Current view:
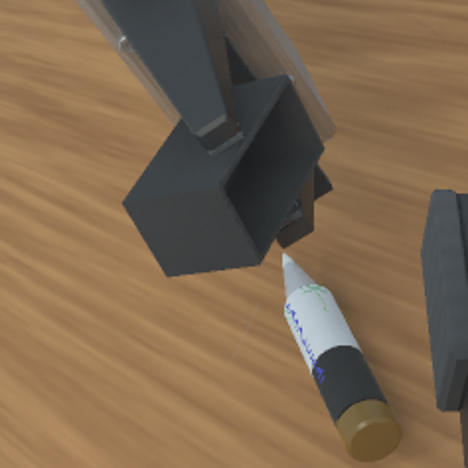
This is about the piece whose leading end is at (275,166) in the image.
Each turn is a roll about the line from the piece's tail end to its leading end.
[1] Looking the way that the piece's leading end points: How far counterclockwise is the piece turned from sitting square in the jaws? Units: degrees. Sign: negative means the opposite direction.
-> 12
